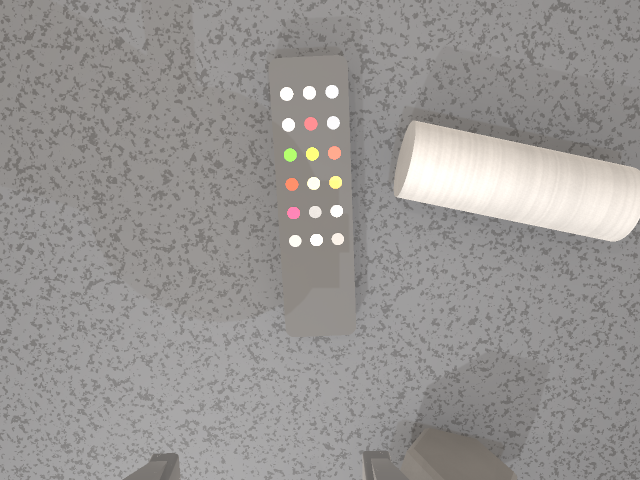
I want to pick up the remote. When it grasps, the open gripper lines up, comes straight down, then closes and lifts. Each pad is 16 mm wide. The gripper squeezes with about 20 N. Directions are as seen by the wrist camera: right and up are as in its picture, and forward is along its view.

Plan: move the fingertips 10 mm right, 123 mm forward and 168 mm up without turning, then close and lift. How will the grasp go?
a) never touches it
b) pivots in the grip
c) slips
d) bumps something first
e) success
e

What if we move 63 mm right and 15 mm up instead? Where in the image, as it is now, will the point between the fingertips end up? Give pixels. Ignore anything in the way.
(475, 428)

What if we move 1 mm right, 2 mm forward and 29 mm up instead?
(275, 384)

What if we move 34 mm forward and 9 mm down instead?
(278, 462)

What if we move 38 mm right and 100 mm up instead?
(395, 155)

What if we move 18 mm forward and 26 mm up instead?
(276, 380)

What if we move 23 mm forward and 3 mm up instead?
(277, 440)
